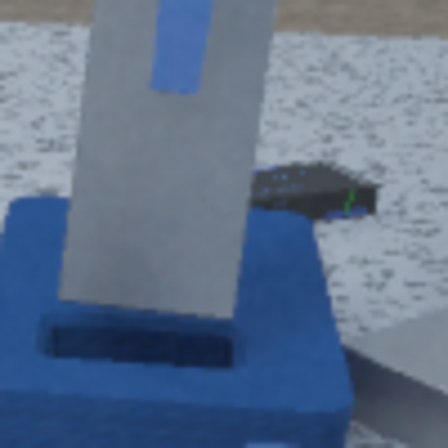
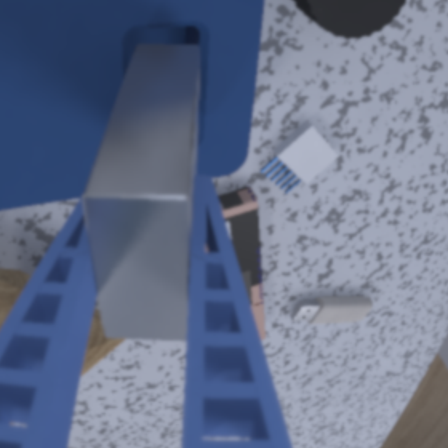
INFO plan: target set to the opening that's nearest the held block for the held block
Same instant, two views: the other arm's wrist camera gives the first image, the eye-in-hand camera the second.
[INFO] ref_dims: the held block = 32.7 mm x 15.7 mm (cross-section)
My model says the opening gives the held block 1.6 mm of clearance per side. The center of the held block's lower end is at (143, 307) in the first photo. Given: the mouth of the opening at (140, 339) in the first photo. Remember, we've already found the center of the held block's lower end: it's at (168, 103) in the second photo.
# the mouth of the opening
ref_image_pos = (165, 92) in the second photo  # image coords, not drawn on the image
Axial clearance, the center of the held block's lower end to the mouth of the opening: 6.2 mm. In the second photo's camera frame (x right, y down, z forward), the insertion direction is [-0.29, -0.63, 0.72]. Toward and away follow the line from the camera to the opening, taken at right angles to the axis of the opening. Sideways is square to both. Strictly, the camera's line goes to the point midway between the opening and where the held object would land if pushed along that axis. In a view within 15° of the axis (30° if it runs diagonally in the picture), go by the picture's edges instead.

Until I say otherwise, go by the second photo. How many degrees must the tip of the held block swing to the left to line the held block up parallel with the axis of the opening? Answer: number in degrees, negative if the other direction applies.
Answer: 15.1
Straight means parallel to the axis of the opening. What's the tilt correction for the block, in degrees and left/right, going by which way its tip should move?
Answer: 15.1° left
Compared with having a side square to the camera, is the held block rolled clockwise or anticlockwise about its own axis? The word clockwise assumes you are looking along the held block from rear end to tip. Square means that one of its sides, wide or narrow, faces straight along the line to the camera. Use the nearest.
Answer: Anticlockwise
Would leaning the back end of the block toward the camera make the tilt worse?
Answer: Yes
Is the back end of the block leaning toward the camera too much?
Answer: Yes
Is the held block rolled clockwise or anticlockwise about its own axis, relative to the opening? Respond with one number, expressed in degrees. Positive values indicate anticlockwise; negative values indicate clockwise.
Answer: 0.7
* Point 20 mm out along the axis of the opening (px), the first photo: (149, 240)
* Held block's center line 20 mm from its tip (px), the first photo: (157, 201)
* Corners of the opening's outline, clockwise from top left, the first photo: (50, 314), (232, 326), (236, 366), (44, 352)
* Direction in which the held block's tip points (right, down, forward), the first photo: [-0.11, 0.97, 0.23]
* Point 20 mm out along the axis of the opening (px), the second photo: (185, 129)
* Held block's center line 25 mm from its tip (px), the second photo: (160, 153)
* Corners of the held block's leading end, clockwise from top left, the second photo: (137, 45), (198, 46), (195, 155), (142, 154)
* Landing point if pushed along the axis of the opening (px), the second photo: (163, 92)
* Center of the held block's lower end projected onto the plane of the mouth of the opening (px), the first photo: (140, 337)
